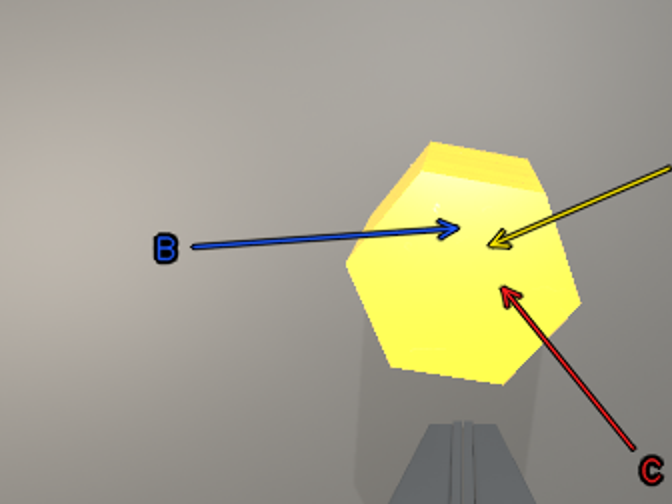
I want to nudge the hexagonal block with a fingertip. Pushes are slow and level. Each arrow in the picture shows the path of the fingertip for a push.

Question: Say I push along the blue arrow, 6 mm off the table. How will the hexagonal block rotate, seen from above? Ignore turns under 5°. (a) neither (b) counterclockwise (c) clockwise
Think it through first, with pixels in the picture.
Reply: The push goes from (193, 247) to (455, 228).
In the picture, it goes mostly right.
The center of mass is at (464, 255). Projected to the push's height, it's at (464, 239).
The push's line passes above the center of mass.
Pushing right, above the center of mass, turns it clockwise.
Answer: c
